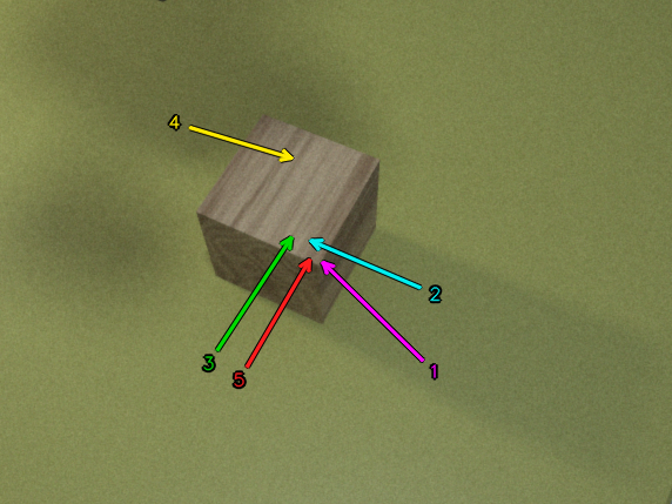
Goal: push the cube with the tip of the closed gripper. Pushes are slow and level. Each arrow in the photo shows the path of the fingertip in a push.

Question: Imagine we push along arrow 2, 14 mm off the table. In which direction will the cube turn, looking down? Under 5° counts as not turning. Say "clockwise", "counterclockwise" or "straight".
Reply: straight
